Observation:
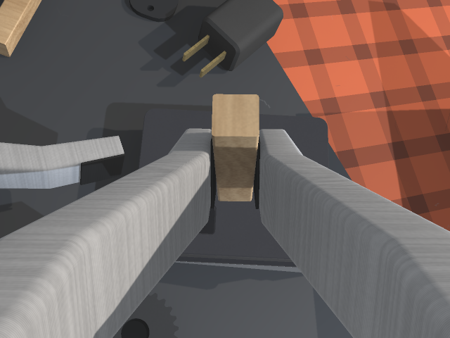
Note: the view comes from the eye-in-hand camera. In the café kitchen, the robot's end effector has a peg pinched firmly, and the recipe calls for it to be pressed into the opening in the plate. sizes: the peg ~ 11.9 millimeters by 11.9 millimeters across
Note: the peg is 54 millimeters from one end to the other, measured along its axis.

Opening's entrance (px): [200, 218]
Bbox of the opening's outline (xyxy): [184, 204, 215, 233]
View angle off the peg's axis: 19°
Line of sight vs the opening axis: 15°
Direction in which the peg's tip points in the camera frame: [0.02, 0.36, 0.93]
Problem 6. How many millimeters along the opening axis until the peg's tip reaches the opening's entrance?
Unclear from nearly end-on: probably 33 to 56 mm. A look from the side would settle it.
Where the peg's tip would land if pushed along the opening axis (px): [229, 220]
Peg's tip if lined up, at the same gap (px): [198, 183]
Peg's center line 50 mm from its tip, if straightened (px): [245, 123]
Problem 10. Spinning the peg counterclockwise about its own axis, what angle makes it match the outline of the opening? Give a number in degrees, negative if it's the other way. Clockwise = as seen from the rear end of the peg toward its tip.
-2
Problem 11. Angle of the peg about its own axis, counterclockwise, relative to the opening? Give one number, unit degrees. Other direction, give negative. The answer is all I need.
2
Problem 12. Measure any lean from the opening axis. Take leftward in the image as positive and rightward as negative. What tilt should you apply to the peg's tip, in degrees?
3°
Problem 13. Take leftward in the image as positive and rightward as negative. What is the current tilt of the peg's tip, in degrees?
-3°
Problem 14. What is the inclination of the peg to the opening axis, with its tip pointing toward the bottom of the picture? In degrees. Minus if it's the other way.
0
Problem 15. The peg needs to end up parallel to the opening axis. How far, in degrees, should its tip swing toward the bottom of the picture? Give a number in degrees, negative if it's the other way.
0
